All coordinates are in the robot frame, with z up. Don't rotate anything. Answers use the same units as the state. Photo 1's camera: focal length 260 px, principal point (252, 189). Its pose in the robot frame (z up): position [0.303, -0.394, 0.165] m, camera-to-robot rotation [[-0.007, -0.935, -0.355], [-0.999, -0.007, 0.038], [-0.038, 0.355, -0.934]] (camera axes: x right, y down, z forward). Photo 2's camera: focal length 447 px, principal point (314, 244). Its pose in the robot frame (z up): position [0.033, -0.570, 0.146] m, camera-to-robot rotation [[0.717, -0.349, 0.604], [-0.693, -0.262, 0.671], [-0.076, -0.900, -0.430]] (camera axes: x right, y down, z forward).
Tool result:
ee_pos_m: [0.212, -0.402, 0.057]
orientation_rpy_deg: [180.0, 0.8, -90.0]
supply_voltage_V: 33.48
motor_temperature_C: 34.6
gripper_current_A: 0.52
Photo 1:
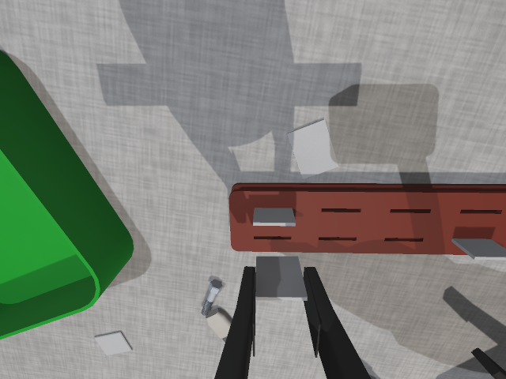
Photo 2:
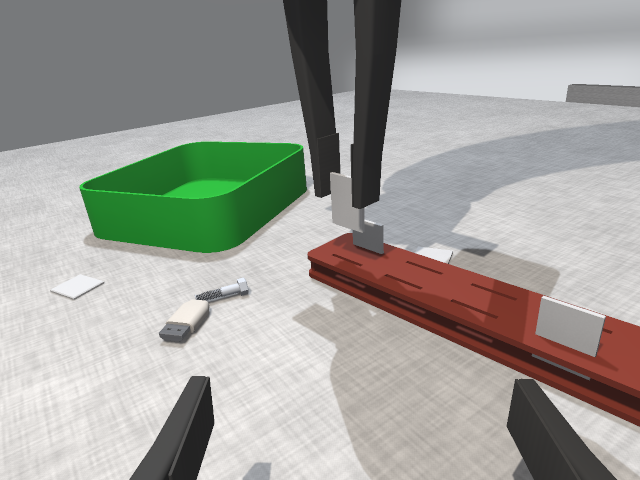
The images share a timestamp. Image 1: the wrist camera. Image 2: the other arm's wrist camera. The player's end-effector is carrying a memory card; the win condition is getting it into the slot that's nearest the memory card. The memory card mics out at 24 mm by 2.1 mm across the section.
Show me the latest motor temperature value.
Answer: 34.6 C

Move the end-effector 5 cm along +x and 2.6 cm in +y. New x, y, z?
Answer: [0.262, -0.376, 0.057]
